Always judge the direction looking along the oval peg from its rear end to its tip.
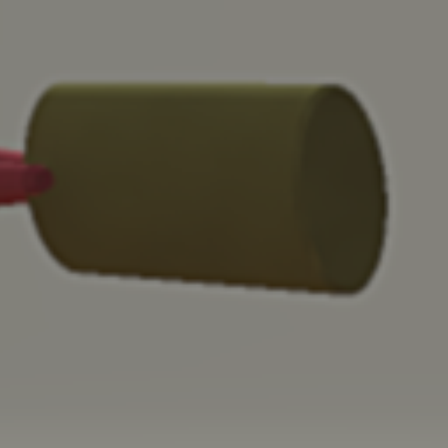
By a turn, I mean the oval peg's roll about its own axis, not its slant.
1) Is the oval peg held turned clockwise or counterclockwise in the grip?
clockwise
